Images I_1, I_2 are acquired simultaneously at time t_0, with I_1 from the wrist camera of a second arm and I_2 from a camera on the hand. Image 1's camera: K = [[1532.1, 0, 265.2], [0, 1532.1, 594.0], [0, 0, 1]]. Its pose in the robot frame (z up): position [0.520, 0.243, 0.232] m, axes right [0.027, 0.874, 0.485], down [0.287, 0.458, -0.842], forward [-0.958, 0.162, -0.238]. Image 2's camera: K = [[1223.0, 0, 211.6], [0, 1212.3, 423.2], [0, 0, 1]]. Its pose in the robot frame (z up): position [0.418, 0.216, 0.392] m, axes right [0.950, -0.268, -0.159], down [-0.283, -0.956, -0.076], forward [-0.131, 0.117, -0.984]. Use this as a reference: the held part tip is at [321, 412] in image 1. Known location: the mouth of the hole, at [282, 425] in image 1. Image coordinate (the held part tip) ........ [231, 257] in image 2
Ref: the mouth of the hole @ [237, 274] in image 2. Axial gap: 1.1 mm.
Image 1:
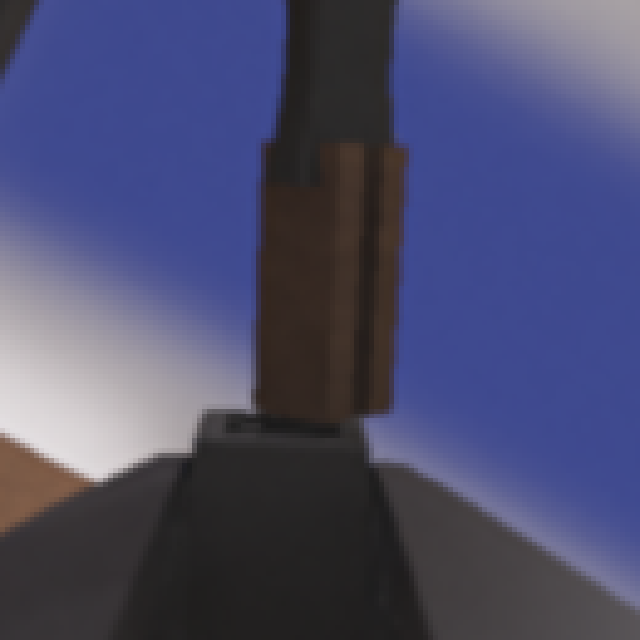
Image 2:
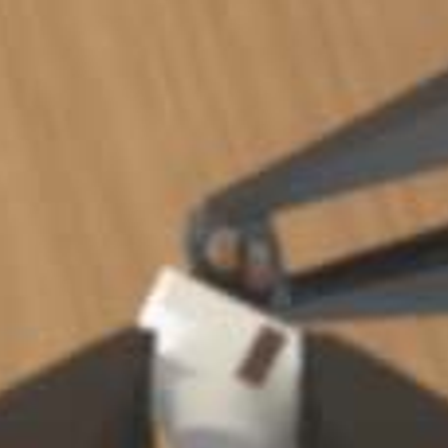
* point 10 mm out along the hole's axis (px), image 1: [287, 292]
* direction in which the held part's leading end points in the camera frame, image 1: [-0.04, 0.96, 0.29]
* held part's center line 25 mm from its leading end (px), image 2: [230, 303]
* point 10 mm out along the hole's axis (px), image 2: [237, 292]
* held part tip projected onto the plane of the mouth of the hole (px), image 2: [231, 255]
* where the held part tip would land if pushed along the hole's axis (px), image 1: [321, 426]
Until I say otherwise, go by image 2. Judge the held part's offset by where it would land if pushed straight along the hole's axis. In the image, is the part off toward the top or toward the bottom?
Top
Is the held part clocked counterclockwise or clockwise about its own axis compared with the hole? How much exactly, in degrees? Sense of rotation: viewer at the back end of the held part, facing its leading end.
42° clockwise
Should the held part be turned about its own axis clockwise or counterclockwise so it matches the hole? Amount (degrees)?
42° counterclockwise
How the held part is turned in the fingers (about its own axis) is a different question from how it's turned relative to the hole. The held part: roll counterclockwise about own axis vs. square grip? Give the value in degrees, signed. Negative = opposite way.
-26
